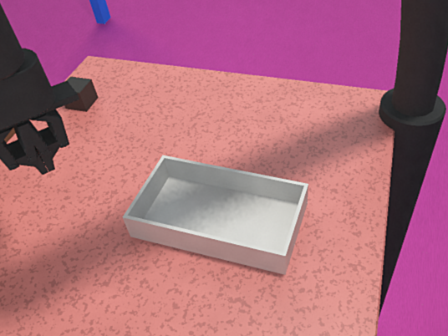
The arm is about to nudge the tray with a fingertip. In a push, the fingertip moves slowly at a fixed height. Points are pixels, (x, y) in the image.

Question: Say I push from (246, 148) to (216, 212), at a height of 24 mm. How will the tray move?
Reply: It slides along with almost no turn.
